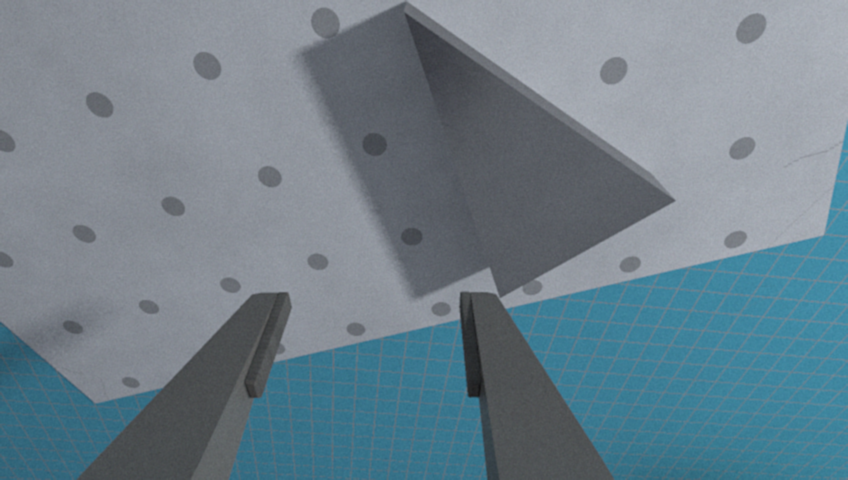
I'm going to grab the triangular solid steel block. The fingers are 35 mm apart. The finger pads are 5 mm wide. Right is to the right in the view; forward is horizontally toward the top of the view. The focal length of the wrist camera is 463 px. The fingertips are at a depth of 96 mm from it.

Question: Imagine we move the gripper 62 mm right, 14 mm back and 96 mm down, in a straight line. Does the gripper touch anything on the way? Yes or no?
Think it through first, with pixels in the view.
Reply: Path of the gripper's tip: (375, 298) to (553, 163)
Height above the table: 78 mm to -18 mm
After 70 mm, a finger hits the triangular solid steel block at (565, 192).
Answer: Yes

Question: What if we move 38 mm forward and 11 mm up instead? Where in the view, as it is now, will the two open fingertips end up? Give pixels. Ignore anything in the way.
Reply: (229, 153) and (476, 153)

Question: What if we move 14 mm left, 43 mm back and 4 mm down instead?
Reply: (269, 409) and (400, 409)

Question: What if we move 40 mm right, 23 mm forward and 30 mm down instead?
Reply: (476, 138) and (626, 138)

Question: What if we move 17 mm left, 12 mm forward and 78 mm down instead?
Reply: (288, 115) and (393, 114)

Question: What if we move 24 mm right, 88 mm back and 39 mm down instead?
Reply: (414, 403) and (505, 402)

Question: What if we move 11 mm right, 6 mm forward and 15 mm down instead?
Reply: (348, 236) and (502, 235)

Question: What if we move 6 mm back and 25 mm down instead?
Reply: (317, 251) and (452, 251)

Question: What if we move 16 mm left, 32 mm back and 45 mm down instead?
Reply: (288, 280) and (395, 280)
